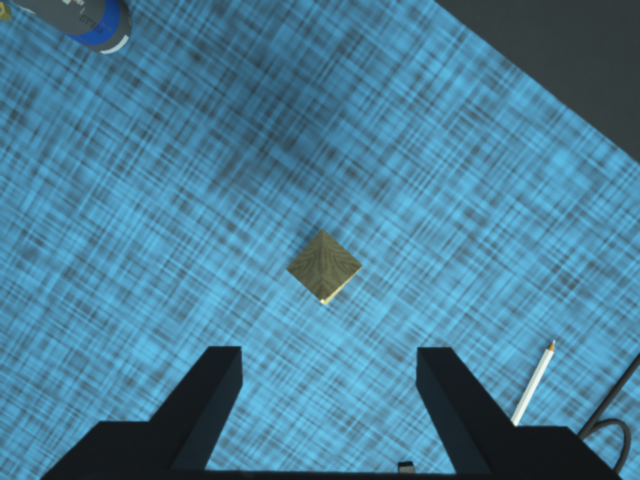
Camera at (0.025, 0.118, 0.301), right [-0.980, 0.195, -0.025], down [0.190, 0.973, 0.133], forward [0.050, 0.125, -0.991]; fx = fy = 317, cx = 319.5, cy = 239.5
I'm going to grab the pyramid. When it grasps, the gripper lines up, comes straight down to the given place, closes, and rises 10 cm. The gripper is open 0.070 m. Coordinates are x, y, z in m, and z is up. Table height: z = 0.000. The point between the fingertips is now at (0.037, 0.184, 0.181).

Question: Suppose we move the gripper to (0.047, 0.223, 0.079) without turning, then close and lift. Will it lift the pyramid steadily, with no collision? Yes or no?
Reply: No

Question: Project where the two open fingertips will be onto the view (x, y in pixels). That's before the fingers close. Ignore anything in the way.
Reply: (278, 343) and (373, 343)

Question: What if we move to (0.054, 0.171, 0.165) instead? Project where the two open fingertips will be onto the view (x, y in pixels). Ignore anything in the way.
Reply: (209, 326) and (363, 326)

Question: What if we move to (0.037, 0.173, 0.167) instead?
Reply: (244, 323) and (402, 324)

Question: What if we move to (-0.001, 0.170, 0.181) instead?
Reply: (327, 314) and (507, 314)

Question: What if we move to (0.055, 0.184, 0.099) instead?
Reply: (249, 305) and (354, 305)
